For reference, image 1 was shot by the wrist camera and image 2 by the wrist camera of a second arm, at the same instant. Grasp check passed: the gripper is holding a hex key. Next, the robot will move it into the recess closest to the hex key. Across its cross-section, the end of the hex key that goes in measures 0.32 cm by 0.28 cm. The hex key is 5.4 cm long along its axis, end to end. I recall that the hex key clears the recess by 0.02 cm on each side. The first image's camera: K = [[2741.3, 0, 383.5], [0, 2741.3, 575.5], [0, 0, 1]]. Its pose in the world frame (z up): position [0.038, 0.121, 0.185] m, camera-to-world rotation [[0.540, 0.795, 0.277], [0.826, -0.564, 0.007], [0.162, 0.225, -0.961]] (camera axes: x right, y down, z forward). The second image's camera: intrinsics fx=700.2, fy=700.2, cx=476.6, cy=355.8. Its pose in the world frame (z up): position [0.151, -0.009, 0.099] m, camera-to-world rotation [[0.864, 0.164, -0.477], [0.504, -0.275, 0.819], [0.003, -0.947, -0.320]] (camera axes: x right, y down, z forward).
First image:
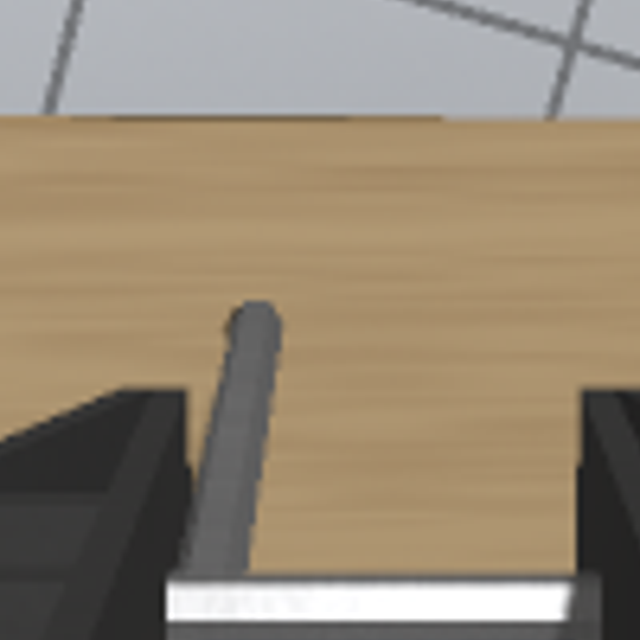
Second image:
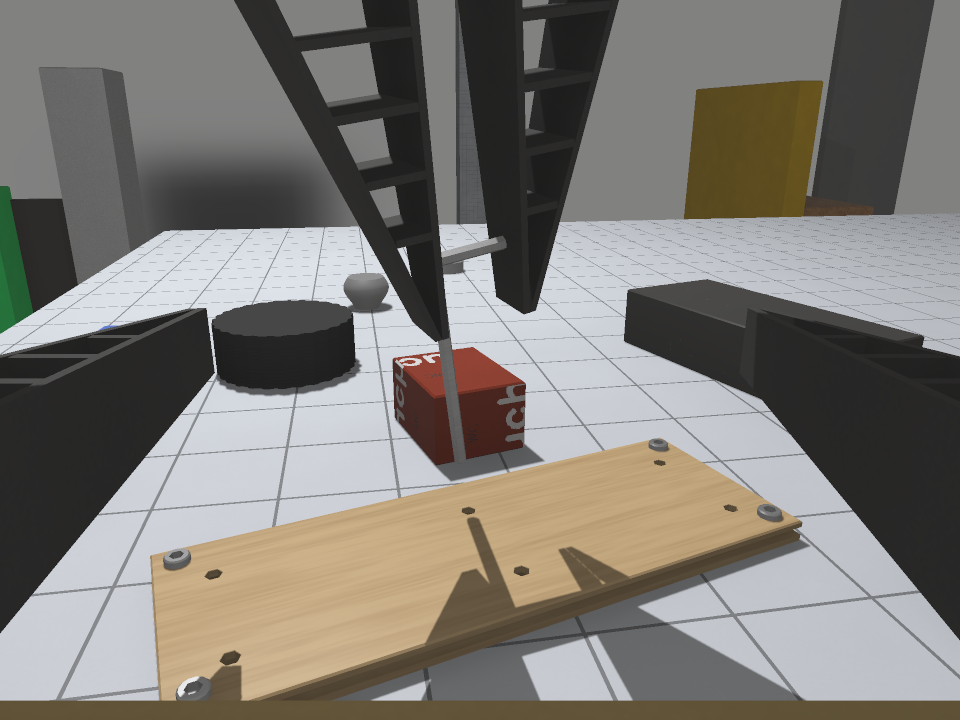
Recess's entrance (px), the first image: (249, 332)
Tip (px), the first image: (257, 323)
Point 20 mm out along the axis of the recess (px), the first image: (288, 379)
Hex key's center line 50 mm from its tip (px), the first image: (208, 589)
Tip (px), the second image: (460, 460)
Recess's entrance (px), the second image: (468, 510)
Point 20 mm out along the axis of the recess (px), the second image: (468, 438)
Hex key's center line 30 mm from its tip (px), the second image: (446, 354)
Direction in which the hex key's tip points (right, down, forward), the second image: [0.10, 0.88, 0.47]
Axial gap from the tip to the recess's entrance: 13.2 mm
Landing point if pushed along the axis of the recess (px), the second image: (460, 506)
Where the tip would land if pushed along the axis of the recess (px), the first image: (234, 296)
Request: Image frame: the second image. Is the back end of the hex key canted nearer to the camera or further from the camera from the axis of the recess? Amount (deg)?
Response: Nearer, 9°
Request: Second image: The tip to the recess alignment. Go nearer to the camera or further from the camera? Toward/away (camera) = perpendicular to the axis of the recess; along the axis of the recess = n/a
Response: Nearer
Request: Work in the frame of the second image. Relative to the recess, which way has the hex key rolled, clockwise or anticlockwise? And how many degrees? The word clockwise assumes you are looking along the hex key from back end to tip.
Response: Hard to tell from this view: probably between 6° clockwise and 26° anticlockwise. A closer look or another angle would help.
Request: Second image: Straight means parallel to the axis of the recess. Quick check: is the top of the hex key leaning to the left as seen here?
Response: Yes.
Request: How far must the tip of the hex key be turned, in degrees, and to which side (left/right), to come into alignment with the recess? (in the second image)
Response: 6 degrees, left
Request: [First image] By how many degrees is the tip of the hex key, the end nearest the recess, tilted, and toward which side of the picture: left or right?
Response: 9° to the right
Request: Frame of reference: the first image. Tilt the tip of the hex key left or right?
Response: Left
